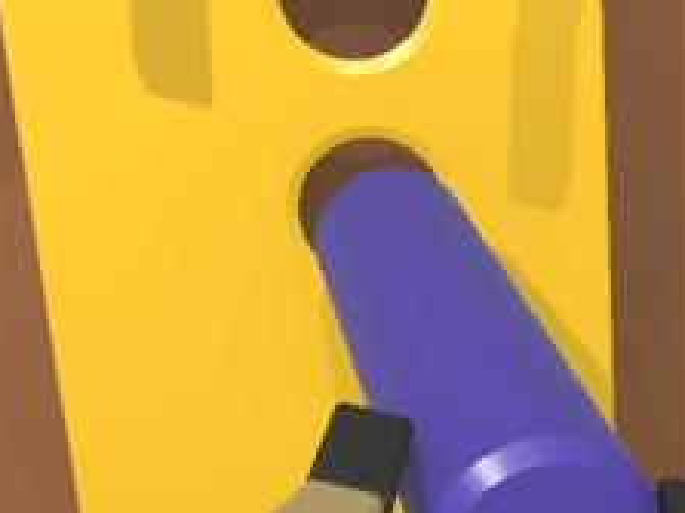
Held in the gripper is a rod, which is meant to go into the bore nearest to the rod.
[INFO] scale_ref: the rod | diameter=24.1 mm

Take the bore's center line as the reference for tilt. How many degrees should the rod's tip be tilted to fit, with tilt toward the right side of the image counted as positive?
7°

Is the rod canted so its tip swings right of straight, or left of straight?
Left

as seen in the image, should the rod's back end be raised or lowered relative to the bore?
it should be raised.

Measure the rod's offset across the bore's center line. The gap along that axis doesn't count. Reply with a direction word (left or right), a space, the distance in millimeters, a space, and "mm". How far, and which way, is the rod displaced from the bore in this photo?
right 2.8 mm

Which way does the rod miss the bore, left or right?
right

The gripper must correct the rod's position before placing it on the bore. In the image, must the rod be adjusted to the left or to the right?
To the left
